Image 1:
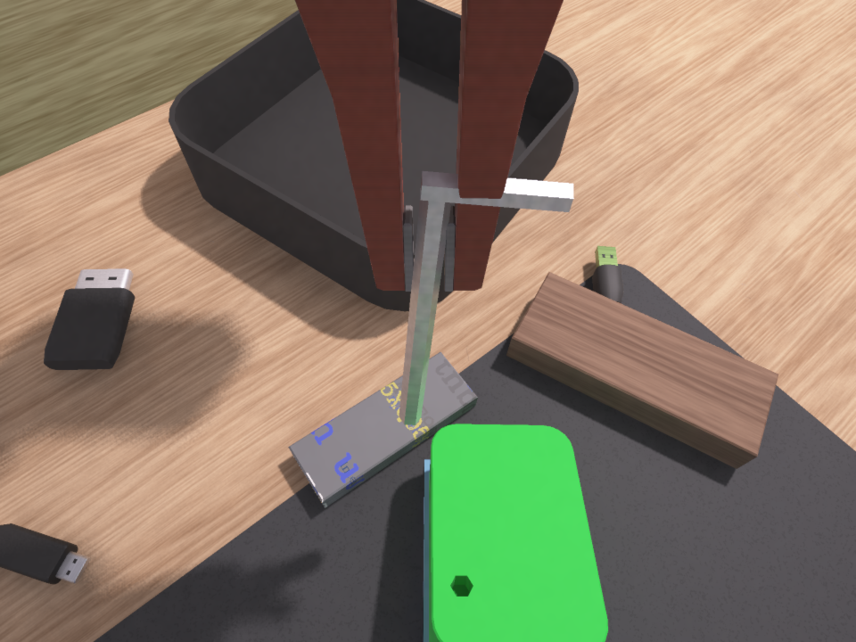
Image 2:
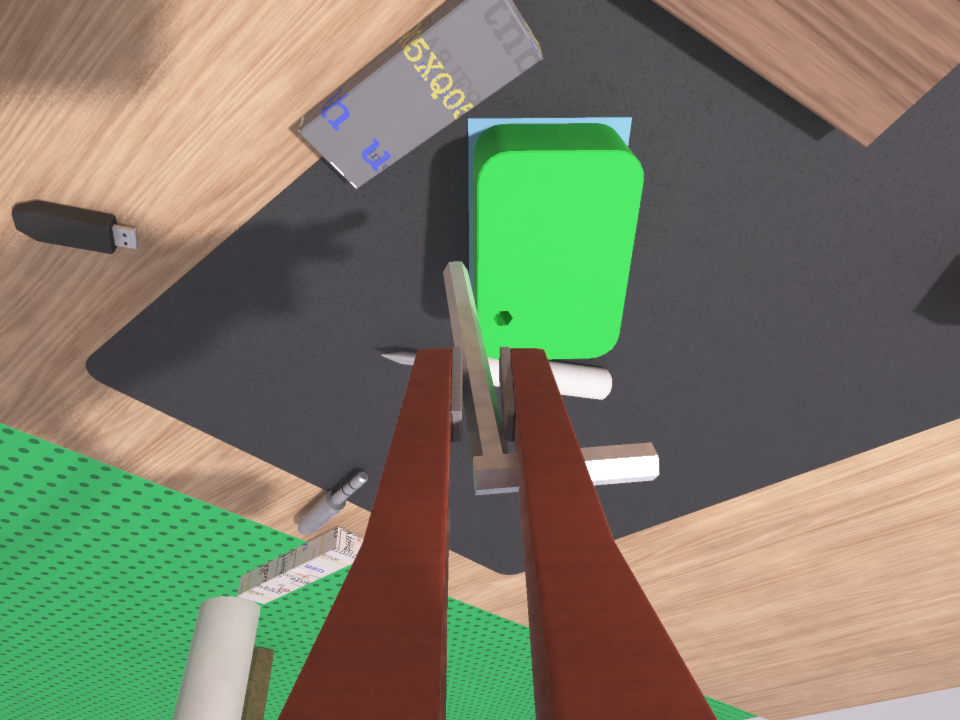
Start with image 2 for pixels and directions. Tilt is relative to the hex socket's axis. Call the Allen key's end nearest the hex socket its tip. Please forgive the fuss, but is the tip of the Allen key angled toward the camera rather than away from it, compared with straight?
No

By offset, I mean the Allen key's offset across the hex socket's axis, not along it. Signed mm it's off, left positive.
11.8 mm

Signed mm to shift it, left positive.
-11.8 mm

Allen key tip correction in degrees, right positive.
4.1

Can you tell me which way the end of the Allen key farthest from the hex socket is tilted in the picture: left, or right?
Right

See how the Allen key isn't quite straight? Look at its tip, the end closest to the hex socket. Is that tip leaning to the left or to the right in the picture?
Left

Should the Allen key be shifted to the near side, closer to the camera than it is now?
No

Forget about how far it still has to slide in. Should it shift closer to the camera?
No

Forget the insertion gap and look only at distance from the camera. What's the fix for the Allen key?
Move it away from the camera.
